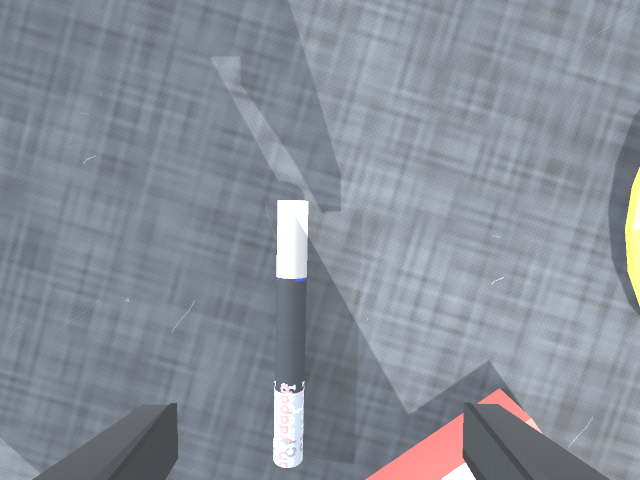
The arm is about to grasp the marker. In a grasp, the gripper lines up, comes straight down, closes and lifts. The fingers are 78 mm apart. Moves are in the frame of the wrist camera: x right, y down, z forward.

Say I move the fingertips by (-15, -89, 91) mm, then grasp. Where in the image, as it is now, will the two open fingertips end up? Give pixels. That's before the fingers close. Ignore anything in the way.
(216, 170) and (365, 169)

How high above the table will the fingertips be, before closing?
8 mm

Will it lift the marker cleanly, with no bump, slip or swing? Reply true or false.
false

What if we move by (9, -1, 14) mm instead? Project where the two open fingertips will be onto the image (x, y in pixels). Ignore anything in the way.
(225, 403) and (475, 403)

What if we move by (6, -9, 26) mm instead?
(223, 363) and (449, 363)

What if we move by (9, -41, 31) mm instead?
(237, 270) and (453, 270)

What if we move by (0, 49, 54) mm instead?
(228, 479) and (412, 479)

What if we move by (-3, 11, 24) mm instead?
(196, 424) and (426, 424)

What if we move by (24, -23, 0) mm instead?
(264, 345) and (548, 344)
